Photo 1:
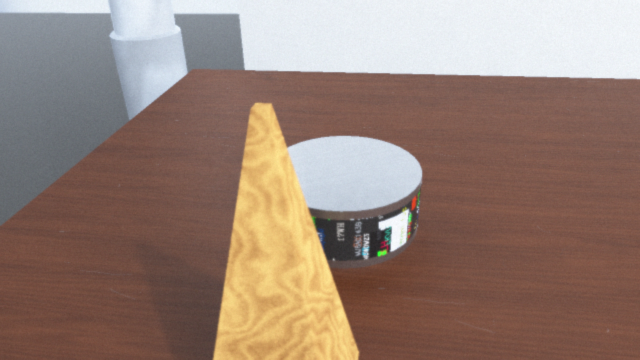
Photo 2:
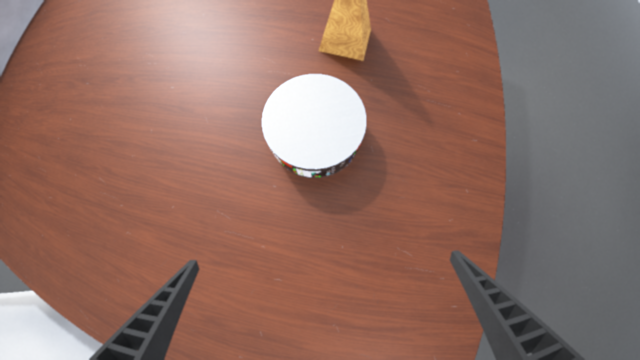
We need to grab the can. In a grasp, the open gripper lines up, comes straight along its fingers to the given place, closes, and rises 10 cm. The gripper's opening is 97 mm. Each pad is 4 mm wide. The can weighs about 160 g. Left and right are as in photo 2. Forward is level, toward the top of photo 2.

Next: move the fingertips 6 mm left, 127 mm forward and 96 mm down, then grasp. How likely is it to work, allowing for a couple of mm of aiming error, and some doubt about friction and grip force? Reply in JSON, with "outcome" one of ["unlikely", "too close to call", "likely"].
{"outcome": "unlikely"}

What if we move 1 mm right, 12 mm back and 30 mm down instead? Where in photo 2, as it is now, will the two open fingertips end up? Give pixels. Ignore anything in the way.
(227, 283) and (426, 275)

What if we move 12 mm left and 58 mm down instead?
(222, 254) and (387, 250)
